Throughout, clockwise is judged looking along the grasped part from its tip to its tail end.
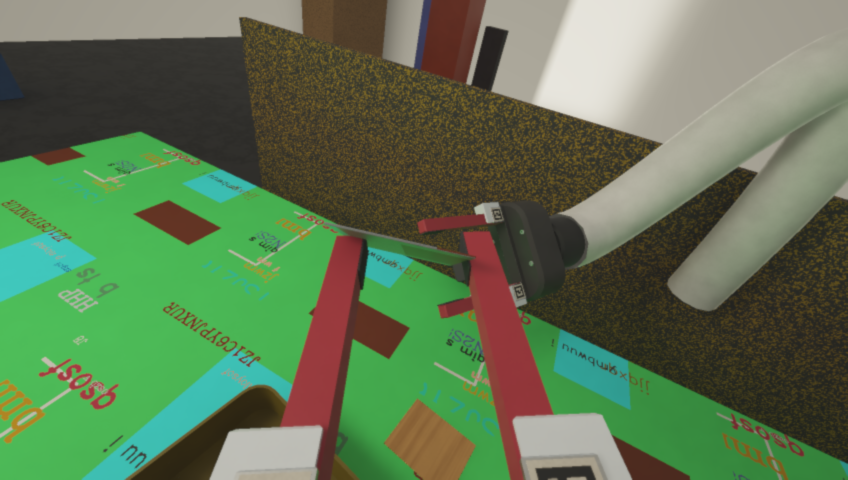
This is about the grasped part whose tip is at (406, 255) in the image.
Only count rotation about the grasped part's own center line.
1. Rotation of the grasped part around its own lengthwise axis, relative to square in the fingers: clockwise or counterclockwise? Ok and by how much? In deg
Counterclockwise, 15°
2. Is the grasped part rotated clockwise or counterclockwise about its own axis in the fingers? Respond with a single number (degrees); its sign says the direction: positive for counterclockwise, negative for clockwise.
+15
